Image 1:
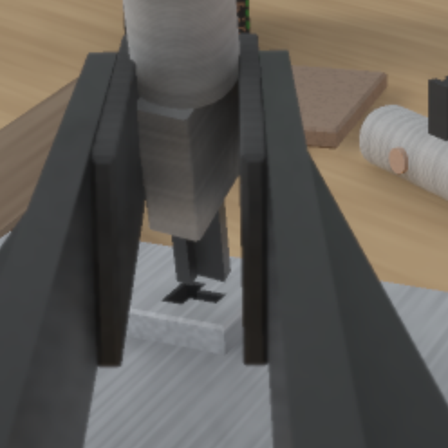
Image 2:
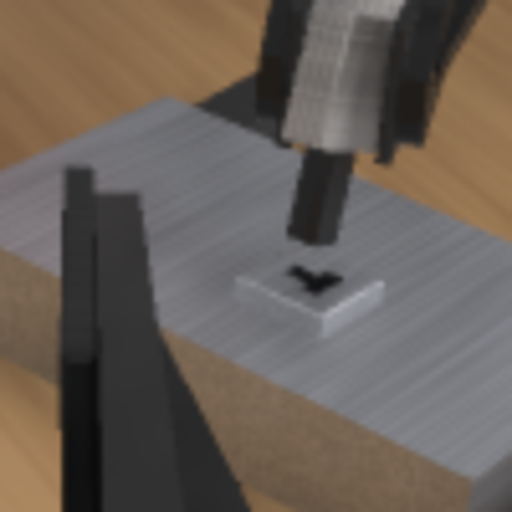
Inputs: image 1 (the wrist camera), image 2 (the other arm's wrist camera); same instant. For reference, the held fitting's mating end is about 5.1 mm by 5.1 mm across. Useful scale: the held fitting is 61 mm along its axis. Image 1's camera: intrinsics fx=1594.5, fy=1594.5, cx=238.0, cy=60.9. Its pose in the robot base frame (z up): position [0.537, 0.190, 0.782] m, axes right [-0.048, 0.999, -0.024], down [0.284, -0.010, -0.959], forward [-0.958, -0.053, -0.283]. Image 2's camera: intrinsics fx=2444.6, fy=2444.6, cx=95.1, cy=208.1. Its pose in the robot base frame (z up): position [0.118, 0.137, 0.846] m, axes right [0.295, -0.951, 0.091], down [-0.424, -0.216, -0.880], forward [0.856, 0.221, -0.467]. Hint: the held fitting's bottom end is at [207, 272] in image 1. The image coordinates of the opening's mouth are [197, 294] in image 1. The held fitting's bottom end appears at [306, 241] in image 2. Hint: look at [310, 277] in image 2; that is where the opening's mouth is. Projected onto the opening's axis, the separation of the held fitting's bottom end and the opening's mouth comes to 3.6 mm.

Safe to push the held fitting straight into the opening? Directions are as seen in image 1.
Not yet. Tilt the held fitting's rear end 3° to the right and 21° away from the viewer, pivoting on its bottom. Shift the held fitting 1 mm to the left and 2 mm away from the viewer. Then guide it straight in.
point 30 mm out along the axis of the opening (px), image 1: [188, 38]
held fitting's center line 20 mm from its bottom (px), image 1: [193, 135]
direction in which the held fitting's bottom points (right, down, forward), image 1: [0.06, 0.79, 0.61]
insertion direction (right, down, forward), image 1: [0.02, 0.96, 0.28]
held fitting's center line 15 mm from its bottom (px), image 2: [334, 119]
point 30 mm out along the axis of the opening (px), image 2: [344, 49]
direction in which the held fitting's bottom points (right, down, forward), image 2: [-0.21, 0.97, 0.13]
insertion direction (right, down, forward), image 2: [-0.09, 0.88, 0.47]
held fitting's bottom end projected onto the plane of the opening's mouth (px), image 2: [302, 267]
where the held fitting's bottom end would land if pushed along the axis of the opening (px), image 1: [208, 302]
